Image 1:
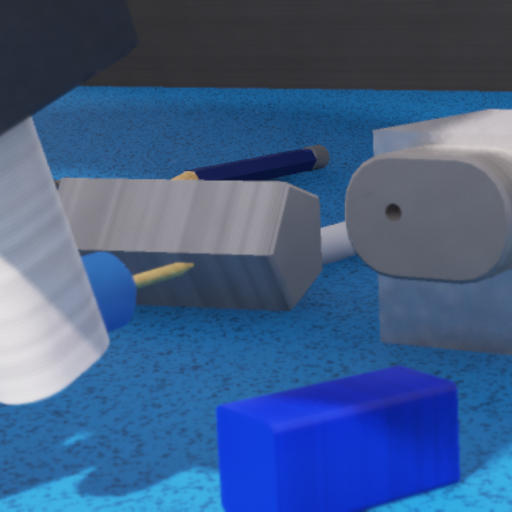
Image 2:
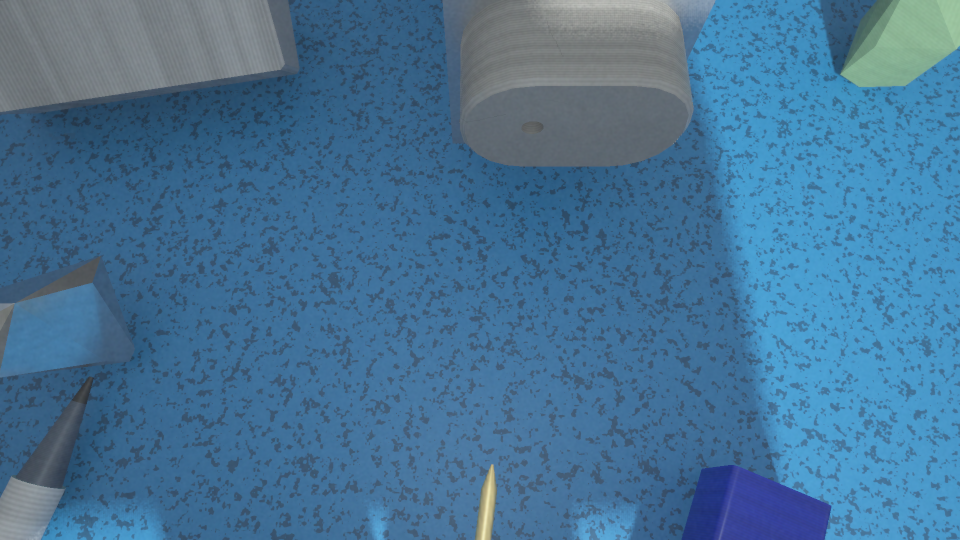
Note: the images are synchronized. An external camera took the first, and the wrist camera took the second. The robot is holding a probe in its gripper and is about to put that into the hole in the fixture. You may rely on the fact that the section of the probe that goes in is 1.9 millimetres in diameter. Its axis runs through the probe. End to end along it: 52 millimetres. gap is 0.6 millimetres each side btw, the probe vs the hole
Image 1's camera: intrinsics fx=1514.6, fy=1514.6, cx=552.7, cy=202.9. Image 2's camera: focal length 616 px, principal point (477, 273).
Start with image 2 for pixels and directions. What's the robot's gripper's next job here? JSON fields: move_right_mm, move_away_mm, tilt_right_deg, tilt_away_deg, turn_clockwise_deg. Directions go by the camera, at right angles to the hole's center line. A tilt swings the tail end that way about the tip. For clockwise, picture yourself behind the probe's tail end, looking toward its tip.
{"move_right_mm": 6.0, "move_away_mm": -0.8, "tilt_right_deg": 8, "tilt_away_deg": -3, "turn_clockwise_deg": 0}
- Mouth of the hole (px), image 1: (393, 212)
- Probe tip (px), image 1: (193, 264)
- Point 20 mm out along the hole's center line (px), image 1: (326, 231)
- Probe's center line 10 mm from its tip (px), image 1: (139, 280)
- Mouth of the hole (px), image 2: (532, 127)
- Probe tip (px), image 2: (492, 464)
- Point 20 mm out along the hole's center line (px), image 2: (537, 260)
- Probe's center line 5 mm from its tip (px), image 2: (486, 509)
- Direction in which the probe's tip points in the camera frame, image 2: [0.13, -0.95, 0.29]
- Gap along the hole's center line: 45 mm
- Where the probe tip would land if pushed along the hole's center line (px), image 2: (489, 132)
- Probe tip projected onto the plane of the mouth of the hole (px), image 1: (363, 217)
